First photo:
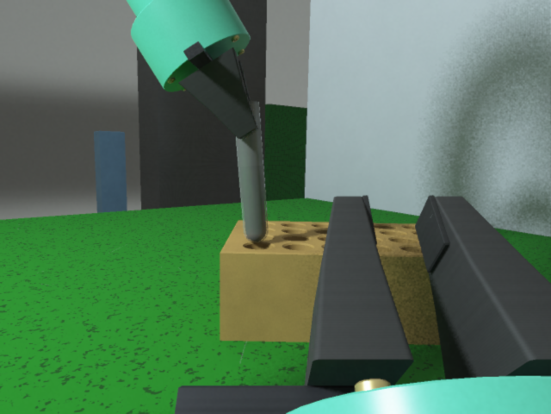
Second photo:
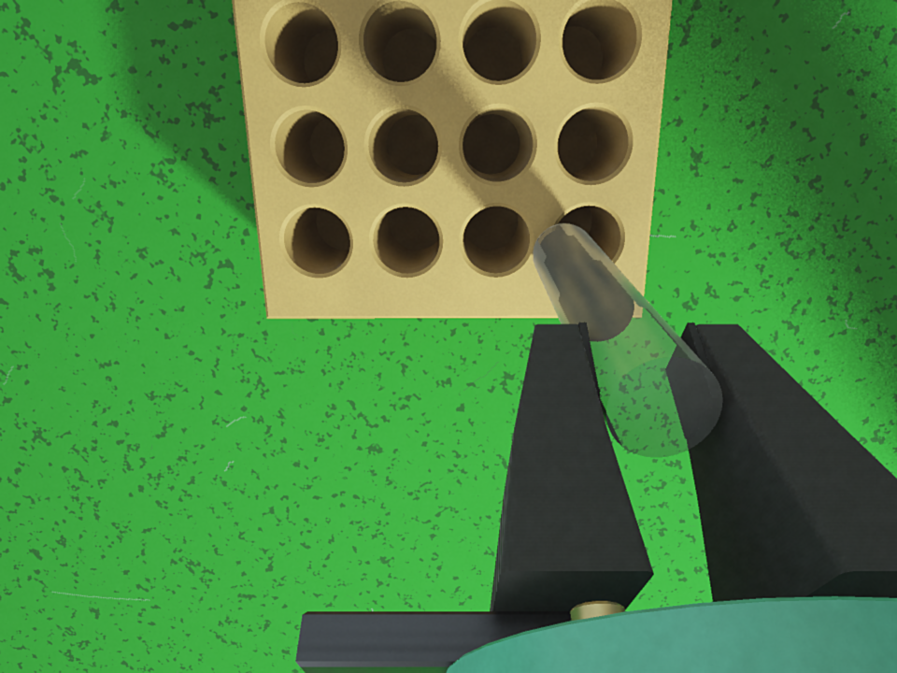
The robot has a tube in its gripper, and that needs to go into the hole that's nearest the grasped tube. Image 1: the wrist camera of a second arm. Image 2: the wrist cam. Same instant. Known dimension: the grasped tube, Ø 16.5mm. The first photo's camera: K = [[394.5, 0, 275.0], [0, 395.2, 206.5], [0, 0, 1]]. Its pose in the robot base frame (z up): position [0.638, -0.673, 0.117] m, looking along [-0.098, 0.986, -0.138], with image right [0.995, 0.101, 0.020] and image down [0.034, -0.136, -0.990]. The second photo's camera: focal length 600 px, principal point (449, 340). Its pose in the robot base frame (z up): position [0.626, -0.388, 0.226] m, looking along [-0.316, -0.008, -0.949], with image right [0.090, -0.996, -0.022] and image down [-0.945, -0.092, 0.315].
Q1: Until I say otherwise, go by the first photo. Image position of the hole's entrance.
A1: (258, 245)

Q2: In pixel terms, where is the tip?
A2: (256, 242)

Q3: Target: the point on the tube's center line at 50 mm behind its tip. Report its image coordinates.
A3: (251, 167)

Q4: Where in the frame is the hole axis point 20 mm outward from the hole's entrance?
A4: (259, 215)

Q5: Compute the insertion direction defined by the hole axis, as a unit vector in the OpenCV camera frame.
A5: [-0.02, 0.99, 0.14]

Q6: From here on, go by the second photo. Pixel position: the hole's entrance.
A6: (587, 240)

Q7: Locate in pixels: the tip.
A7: (558, 246)

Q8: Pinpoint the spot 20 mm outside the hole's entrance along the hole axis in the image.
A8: (603, 252)

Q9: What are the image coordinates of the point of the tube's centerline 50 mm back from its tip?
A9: (598, 309)

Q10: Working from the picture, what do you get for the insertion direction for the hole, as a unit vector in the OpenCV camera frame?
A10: [0.02, -0.32, 0.95]

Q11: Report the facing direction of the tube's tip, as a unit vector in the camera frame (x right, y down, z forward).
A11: [0.00, -0.40, 0.92]

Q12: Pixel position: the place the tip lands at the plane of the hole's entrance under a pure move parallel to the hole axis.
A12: (558, 246)

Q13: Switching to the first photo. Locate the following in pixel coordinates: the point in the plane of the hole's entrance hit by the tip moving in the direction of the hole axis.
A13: (256, 242)

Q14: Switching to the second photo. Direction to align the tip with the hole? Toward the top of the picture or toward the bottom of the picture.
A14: Up

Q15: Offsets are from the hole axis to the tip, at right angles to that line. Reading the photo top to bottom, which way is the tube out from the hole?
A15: Toward the bottom

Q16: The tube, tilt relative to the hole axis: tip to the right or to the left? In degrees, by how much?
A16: Left, 1°

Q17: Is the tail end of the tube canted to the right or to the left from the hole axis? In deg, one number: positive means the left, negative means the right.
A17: -1

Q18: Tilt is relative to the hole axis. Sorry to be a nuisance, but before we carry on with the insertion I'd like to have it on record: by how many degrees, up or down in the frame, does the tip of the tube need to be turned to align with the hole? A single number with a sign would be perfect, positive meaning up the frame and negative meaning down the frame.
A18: -5°

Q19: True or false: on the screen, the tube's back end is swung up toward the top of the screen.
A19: False

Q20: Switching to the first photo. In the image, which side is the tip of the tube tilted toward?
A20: Right
